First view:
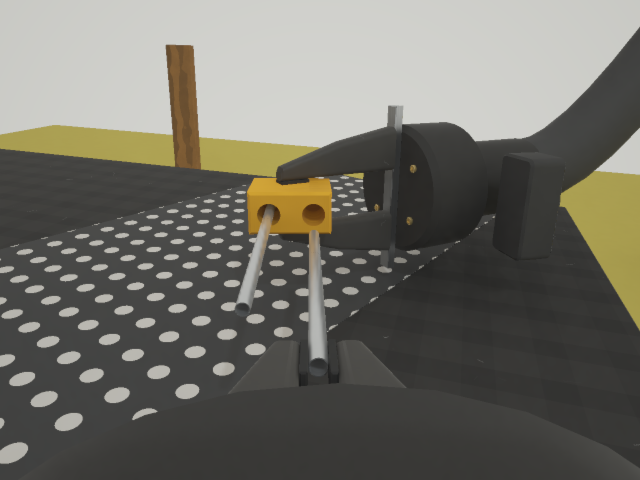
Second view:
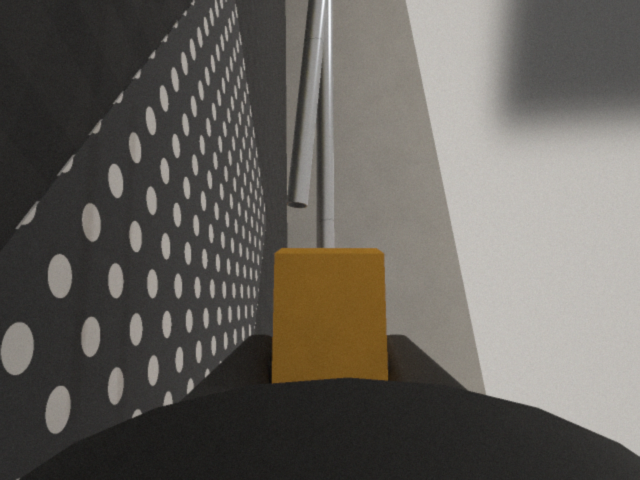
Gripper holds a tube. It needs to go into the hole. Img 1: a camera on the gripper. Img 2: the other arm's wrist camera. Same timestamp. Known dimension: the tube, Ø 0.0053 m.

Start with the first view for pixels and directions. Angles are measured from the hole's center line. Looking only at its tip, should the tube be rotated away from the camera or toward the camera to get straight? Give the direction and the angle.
Toward the camera, 5°

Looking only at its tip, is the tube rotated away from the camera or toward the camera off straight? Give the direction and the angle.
Away from the camera, 5°
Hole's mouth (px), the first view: [313, 215]
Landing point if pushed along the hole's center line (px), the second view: [296, 255]
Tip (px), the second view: [296, 205]

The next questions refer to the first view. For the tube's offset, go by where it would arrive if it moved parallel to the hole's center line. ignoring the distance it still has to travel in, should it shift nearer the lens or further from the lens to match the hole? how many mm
nearer the lens, 7.2 mm

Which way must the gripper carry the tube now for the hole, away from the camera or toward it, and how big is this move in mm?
Toward the camera, 7.2 mm.
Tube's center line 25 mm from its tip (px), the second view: [306, 111]
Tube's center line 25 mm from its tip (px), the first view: [314, 246]
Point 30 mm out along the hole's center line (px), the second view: [326, 138]
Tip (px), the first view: [314, 234]
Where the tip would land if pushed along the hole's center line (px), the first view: [313, 227]
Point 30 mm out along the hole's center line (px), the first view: [314, 231]
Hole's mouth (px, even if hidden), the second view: [326, 255]
